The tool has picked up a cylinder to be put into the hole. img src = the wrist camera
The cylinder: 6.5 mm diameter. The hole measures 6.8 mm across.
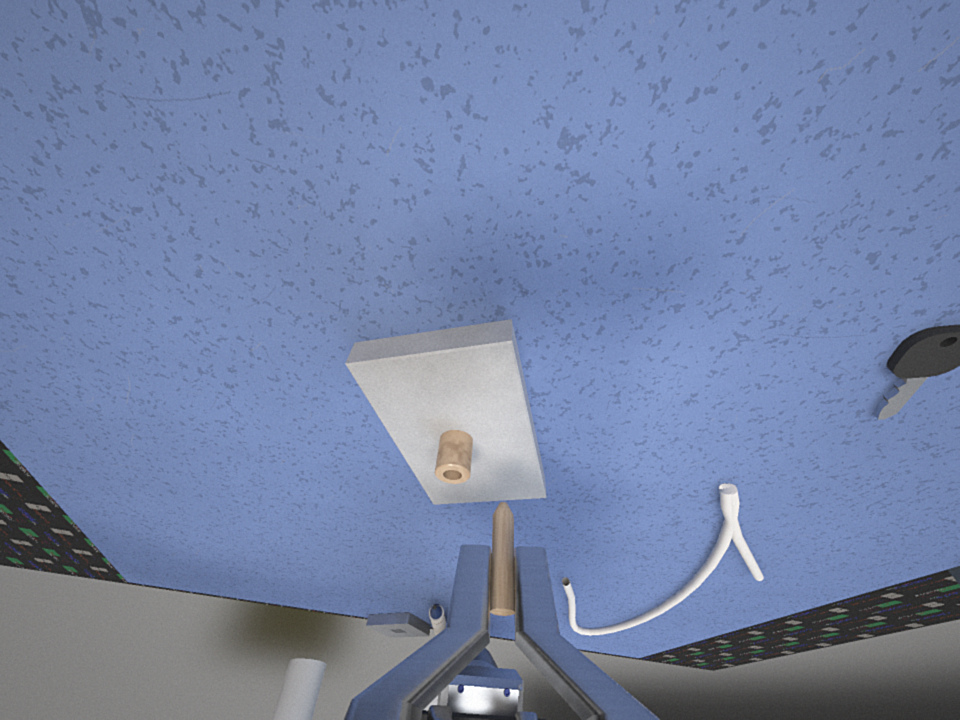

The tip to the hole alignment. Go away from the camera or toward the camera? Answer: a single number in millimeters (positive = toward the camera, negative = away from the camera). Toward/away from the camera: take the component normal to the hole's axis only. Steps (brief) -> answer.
Tip at (503, 503), hole at (452, 475)
Gap along the axis ≈ 12.5 mm
Pushed straight in, it lands at (503, 469)
Its miss has a component of 9.4 px toward the camera
Scale that way ≈ 1.53 px/mm
Offset = 9.4 / 1.53 = 6.1 mm
Answer: -6.1

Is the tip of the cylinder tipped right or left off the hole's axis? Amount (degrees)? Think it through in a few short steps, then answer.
Tip at (503, 503)
20 mm back along its center line: (502, 571)
If it were straight, that would be at (502, 571)
The difference has a component of 0.0 px right
At about 3.57 px/mm, that's 0.0 / 3.57 = 0.0 mm
Its back end leans asin(0.0 / 20) = 0° that way
Answer: 0°

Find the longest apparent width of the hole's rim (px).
19 px

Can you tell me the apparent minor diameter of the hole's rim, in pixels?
10 px

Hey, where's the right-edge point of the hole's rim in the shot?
(461, 475)

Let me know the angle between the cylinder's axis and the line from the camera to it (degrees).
63°

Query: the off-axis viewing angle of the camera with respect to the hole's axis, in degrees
60°

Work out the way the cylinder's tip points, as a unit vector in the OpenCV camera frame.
[0.05, -0.68, 0.73]

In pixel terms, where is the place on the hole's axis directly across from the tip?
(448, 509)

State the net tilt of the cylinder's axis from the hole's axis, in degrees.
0°
